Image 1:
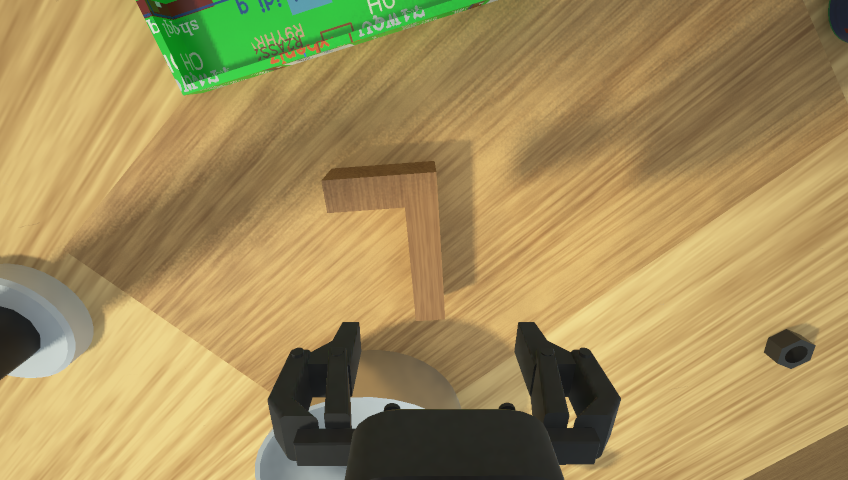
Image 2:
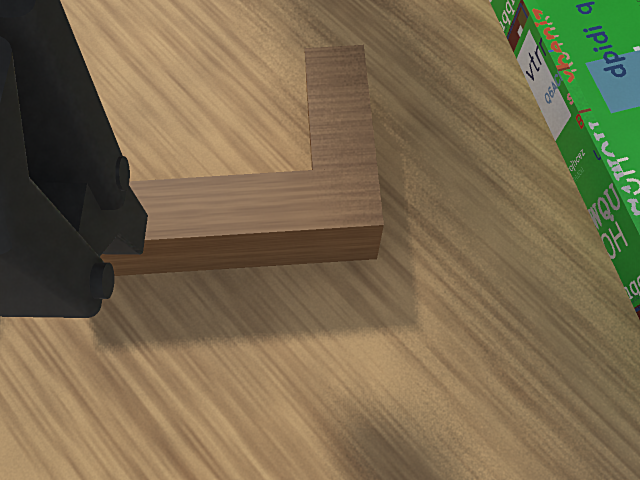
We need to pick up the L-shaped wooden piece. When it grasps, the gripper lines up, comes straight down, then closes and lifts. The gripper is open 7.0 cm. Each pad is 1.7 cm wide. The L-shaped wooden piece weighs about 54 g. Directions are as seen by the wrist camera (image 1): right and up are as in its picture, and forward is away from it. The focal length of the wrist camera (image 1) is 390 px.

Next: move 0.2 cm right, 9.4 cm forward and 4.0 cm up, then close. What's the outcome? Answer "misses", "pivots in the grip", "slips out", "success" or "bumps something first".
success

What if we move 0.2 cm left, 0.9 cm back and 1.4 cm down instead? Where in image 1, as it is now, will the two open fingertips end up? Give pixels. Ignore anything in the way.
[351, 376] and [516, 376]

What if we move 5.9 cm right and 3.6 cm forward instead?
[480, 320] and [608, 320]
